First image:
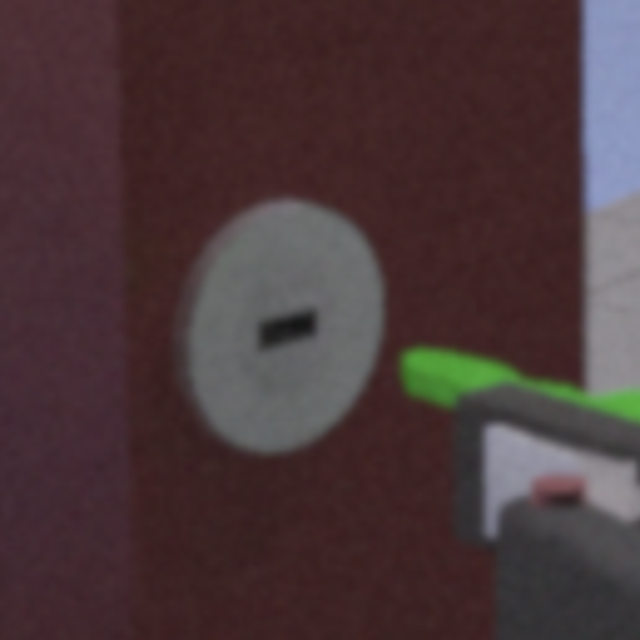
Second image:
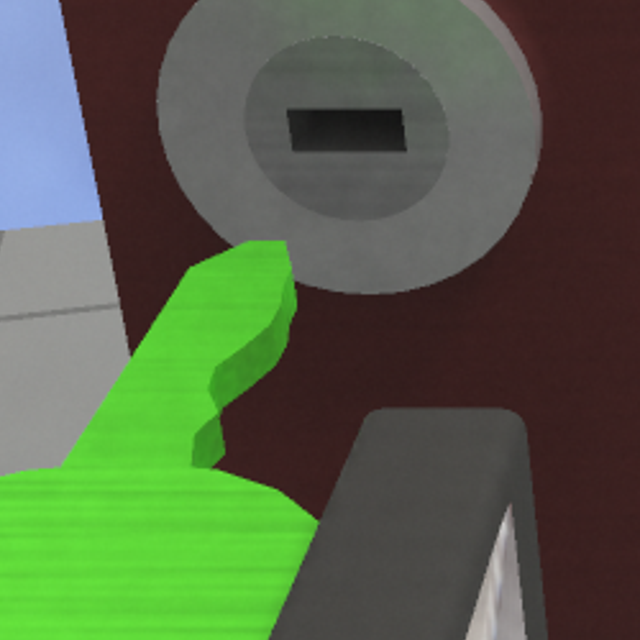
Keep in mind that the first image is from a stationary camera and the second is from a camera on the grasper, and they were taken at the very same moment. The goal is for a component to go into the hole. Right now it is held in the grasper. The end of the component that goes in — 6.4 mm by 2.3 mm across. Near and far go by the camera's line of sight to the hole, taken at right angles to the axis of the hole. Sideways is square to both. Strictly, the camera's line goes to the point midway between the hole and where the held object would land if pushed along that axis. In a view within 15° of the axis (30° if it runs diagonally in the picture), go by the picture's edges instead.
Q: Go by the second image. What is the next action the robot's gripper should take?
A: It's lined up and straight, so guide it straight in.
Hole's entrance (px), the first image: [287, 329]
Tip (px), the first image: [413, 365]
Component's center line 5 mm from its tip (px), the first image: [451, 376]
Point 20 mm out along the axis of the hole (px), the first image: [435, 374]
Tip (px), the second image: [270, 259]
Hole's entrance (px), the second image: [347, 130]
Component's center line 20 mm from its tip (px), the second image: [148, 468]
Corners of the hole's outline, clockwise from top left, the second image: [286, 108], [401, 108], [407, 151], [292, 151]
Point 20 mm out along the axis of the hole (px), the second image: [254, 289]
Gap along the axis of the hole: 17.0 mm
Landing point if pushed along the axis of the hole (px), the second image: [347, 127]
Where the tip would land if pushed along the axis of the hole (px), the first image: [288, 327]
